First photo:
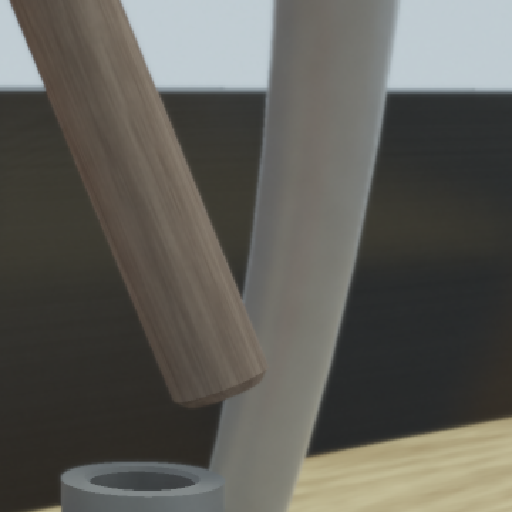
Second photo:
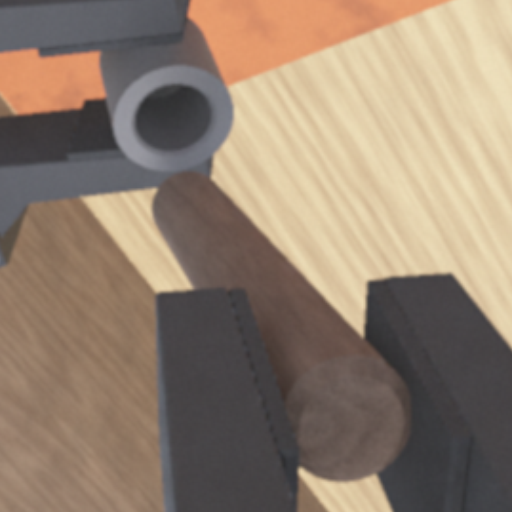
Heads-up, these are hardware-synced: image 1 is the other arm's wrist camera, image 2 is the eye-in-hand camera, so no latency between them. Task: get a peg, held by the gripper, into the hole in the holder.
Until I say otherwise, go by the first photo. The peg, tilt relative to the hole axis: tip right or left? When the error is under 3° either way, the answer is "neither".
Right
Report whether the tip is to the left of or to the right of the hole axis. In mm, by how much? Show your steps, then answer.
Tip at (224,393), hole at (141,477)
Gap along the axis ≈ 11.2 mm
Pushed straight in, it lands at (222,477)
Its miss has a component of 81.5 px right
Scale that way ≈ 7.82 px/mm
Offset = 81.5 / 7.82 = 10.4 mm
Answer: Right, 10.4 mm
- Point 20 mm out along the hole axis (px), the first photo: (141,326)
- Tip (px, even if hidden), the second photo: (186,205)
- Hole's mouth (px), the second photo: (174,120)
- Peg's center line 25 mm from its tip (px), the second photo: (215,243)
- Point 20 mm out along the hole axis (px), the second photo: (195,183)
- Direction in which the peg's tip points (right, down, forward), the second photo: [-0.08, -0.18, 0.98]
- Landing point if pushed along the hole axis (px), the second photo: (175,170)
